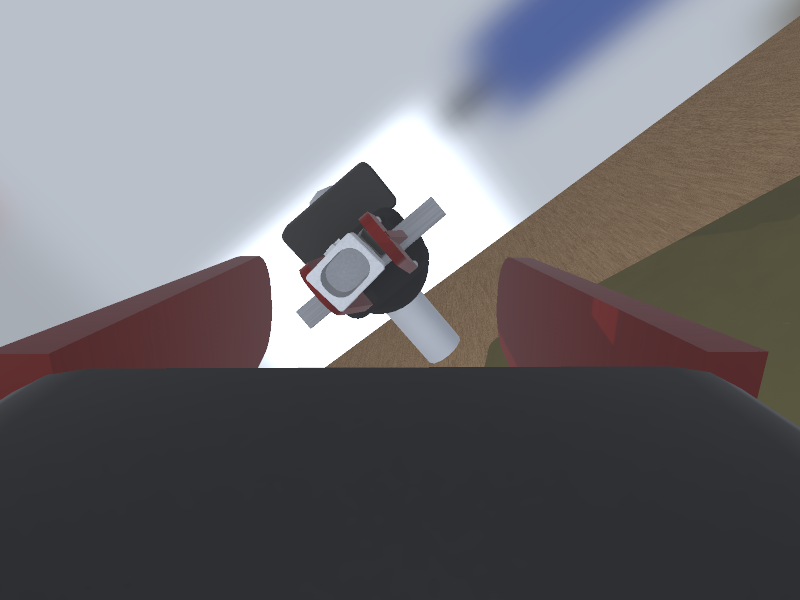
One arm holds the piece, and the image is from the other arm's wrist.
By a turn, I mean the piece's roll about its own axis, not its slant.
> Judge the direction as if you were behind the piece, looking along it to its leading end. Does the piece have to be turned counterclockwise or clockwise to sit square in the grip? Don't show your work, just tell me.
Counterclockwise
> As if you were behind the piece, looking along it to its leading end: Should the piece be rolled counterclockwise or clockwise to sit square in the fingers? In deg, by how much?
Counterclockwise, 6°
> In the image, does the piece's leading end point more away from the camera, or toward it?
Toward
